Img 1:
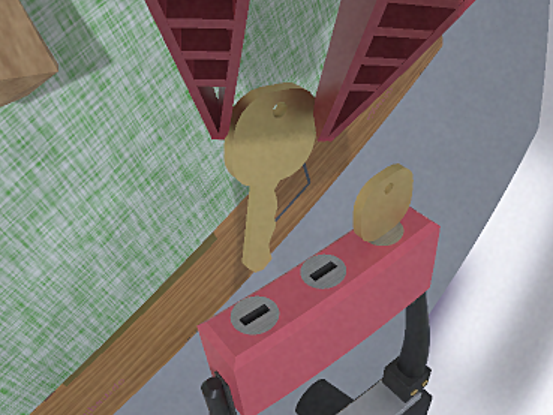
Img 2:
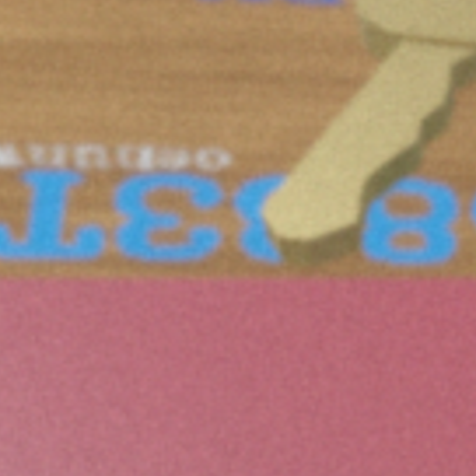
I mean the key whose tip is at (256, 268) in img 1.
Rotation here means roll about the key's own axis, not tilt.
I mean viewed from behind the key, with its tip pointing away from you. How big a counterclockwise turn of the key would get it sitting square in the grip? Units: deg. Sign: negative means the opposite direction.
-27

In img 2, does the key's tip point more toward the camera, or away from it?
Toward

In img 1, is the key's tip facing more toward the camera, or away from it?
Away

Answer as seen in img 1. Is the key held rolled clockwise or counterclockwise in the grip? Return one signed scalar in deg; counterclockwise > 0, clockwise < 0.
+27

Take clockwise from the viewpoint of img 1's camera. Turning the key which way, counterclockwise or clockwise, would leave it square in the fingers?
Clockwise

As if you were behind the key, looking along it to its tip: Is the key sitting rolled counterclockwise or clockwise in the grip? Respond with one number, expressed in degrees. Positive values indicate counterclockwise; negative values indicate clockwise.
+27
